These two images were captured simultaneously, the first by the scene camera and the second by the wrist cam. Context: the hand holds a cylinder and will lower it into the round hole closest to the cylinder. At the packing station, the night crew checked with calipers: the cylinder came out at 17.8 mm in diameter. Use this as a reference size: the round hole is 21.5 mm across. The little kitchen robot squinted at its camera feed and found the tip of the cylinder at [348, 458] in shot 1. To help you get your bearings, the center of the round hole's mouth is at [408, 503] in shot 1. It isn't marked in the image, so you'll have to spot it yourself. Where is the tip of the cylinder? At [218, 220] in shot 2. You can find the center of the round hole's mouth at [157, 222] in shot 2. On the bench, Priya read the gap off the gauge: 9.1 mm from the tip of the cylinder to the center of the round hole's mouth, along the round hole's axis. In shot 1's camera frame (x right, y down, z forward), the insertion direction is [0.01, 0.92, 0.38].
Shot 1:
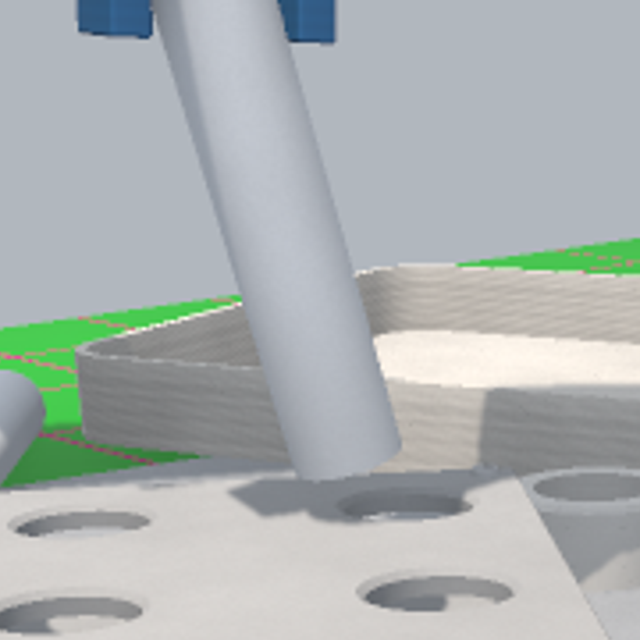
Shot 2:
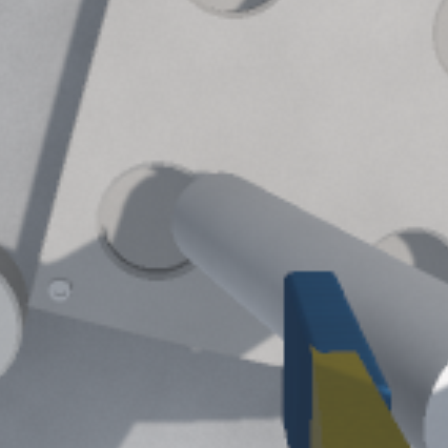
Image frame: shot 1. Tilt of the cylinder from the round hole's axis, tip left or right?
Right
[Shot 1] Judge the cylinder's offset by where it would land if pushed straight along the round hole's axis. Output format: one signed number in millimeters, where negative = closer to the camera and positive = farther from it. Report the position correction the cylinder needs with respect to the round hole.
6
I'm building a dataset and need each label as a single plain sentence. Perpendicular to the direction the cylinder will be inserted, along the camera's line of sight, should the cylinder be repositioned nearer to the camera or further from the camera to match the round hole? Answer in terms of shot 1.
It should be repositioned further from the camera.
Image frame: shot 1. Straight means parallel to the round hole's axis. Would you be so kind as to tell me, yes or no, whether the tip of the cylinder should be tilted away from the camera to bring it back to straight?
No
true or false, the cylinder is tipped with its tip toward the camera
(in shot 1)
false
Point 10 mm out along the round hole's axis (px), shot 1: [405, 443]
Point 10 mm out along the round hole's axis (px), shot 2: [159, 236]
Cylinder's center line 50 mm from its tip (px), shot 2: [340, 302]
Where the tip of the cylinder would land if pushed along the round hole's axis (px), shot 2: [213, 207]
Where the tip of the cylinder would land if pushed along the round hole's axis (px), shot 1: [351, 514]
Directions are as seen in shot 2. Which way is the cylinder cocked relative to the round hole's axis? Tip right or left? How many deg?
Left, 14°
